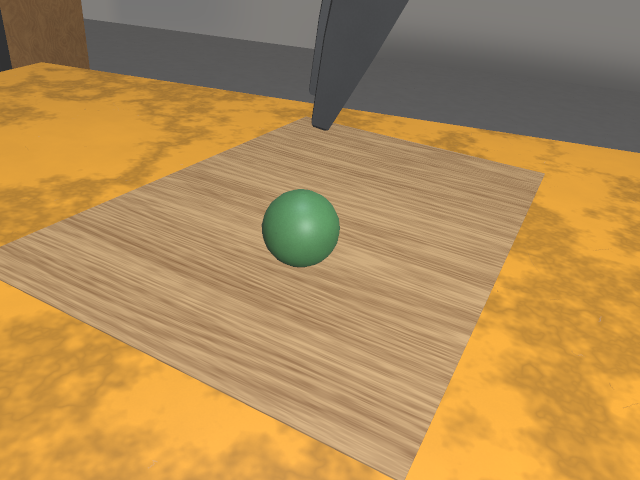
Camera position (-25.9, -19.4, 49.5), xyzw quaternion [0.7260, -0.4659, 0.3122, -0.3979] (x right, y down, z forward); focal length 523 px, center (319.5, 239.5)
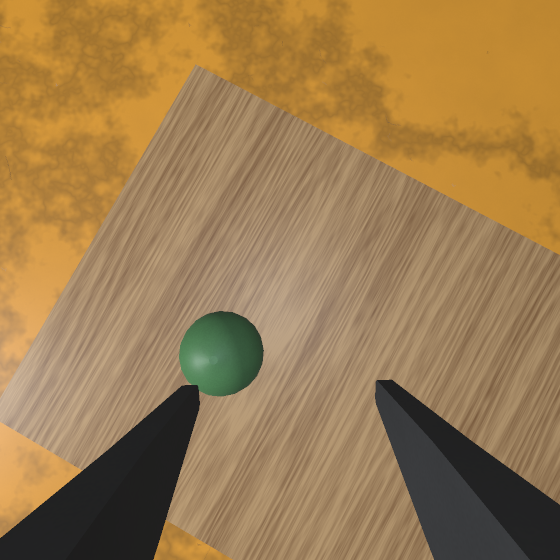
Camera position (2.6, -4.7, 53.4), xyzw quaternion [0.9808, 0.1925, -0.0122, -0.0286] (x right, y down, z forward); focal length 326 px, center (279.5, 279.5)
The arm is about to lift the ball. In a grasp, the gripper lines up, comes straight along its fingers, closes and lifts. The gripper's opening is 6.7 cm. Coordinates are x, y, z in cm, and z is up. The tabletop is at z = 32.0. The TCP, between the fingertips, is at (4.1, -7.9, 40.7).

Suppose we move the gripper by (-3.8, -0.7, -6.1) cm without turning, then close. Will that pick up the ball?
Yes

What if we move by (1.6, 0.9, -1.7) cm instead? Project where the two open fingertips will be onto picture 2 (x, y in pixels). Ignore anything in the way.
(250, 377) and (406, 373)

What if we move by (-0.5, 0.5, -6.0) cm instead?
(222, 353) and (341, 349)

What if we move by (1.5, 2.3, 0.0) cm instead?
(258, 354) and (434, 349)

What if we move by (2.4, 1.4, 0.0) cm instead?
(271, 384) and (448, 379)
